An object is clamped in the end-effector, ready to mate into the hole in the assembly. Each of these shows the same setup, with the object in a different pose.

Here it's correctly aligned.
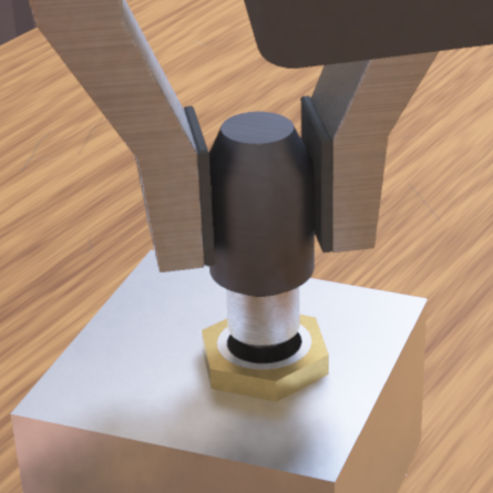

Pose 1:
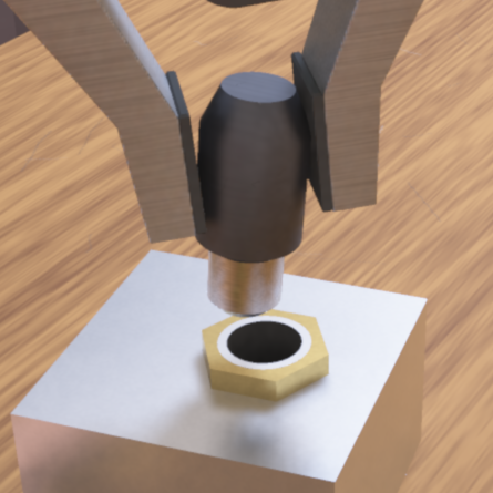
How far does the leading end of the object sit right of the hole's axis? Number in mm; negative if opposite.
-3
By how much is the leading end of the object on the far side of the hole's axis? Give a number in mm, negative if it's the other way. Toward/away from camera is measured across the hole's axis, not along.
-3
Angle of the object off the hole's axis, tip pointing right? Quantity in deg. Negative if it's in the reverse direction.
-5
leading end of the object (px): [243, 303]
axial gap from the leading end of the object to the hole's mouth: 10 mm

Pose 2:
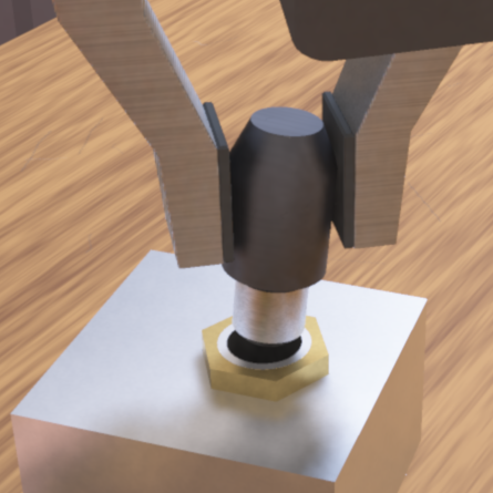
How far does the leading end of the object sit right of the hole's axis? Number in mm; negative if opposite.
1
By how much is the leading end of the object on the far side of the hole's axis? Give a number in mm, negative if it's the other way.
-1
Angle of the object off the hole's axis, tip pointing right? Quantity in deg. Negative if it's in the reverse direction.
-6
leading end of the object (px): [267, 333]
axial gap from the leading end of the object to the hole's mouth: 3 mm

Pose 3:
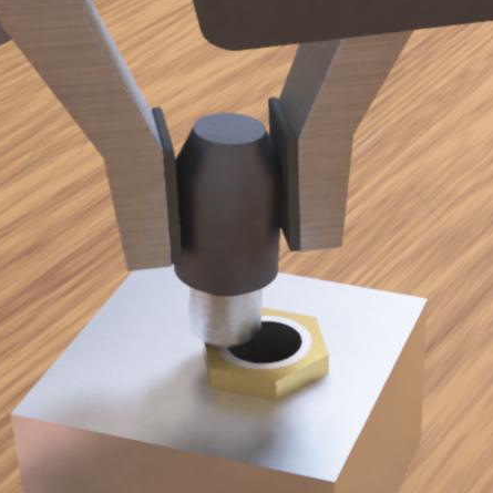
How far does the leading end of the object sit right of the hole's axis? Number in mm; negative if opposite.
-7
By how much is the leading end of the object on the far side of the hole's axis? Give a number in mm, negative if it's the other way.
3
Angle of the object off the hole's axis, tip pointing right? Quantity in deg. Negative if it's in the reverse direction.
-4
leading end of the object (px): [224, 333]
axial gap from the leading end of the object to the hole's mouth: 0 mm

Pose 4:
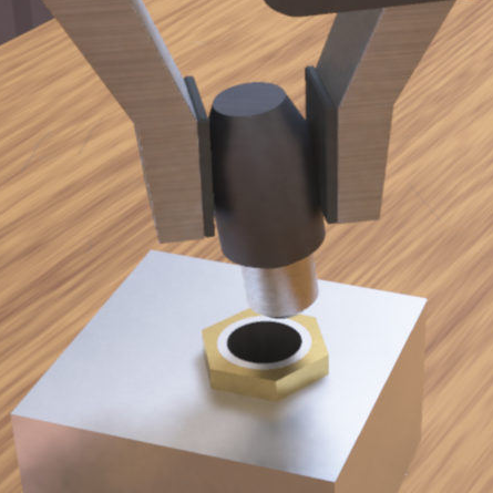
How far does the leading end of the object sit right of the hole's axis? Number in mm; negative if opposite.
4
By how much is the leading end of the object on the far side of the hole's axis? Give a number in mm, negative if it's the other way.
1
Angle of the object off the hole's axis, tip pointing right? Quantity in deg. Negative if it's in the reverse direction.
7
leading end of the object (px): [284, 304]
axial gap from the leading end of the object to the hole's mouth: 7 mm

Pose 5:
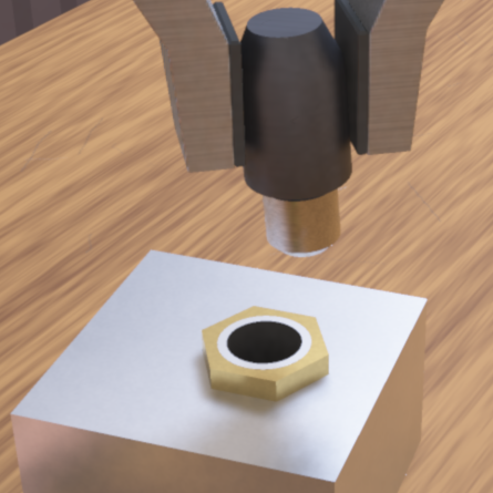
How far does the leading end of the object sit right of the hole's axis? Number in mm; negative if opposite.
8
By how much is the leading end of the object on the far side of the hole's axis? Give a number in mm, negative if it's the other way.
2
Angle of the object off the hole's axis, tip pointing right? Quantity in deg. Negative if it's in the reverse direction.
4
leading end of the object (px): [304, 243]
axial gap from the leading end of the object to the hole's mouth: 20 mm
